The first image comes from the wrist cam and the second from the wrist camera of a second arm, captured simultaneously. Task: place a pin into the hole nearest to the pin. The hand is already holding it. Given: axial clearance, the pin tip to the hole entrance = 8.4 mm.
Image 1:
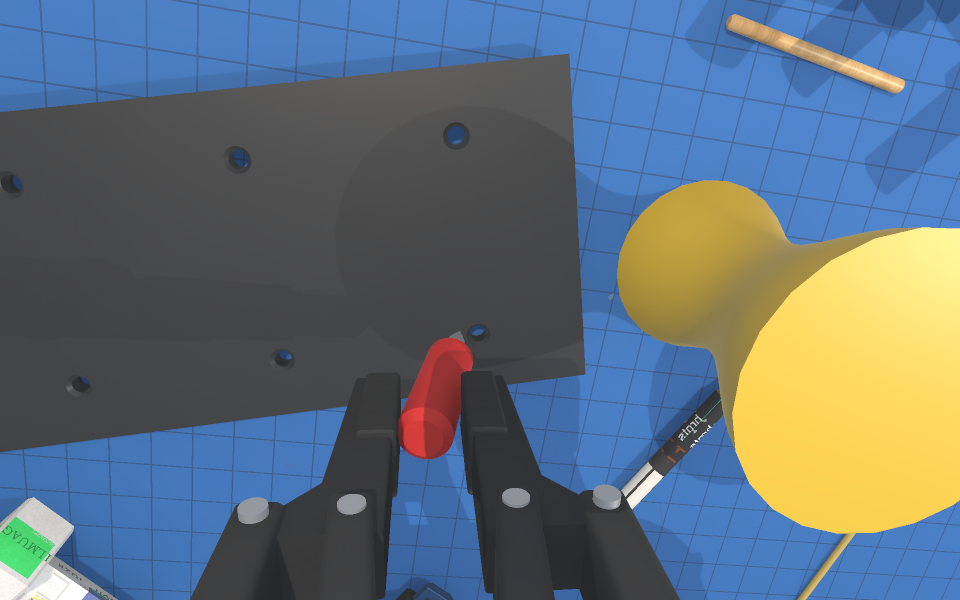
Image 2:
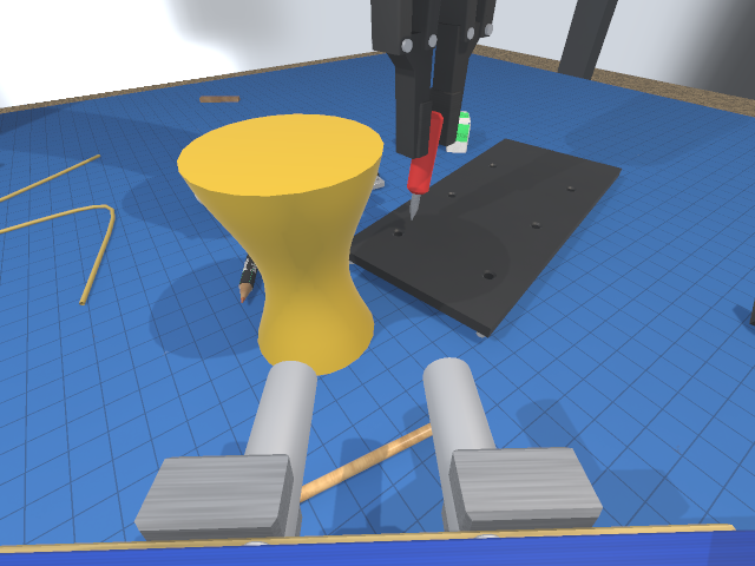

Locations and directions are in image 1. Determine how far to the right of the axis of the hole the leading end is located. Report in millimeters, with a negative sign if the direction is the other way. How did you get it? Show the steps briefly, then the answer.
Leading end at (459, 332), hole at (478, 335)
Gap along the axis ≈ 8.4 mm
Pushed straight in, it lands at (457, 322)
Its miss has a component of 17.7 px to the left
Scale that way ≈ 3.12 px/mm
Offset = 17.7 / 3.12 = 5.7 mm
So: -5.7
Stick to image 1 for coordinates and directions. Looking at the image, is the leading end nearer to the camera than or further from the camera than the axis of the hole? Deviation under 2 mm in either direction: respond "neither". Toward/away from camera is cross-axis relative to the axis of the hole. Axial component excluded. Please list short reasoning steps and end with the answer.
Image 1: leading end at (459, 332), hole at (478, 335)
Image 2: leading end at (411, 220), hole at (398, 232)
Let g be the gap along the axis, d the offset away from image 1's camera, and s the offset to the right in image 1
s ≈ -5.7 mm
In image 1 it looks -2.1 mm out along the axis: 0.38 g + 0.92 d + 0.03 s = -2.1
In image 2 it looks 7.9 mm out along the axis: 0.83 g + 0.31 d - 0.47 s = 7.9
Solving: g = 8.4 mm, d = -5.6 mm
So: Nearer
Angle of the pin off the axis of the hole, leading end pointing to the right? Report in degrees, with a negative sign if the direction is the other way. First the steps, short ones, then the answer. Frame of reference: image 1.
Leading end at (459, 332)
50 mm back along its center line: (431, 412)
If it were straight, that would be at (471, 412)
The difference has a component of 39.2 px to the left
At about 4.34 px/mm, that's 39.2 / 4.34 = 9.0 mm
Its tail end leans asin(9.0 / 50) = 10° that way, so its leading end points to the right
So: 10
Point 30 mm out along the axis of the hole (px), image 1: (487, 375)
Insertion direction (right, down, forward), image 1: [-0.09, -0.32, 0.94]
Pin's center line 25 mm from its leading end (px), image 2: (419, 180)
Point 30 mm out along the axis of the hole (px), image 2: (399, 188)
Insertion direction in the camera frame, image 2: [0.01, 0.74, 0.67]
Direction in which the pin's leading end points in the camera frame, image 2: [-0.12, 0.81, 0.57]
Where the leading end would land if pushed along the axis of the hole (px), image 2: (410, 231)
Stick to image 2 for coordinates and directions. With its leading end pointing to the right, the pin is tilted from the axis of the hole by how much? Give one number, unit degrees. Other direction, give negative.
-7
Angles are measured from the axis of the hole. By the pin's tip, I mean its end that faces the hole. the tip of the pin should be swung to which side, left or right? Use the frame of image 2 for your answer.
right
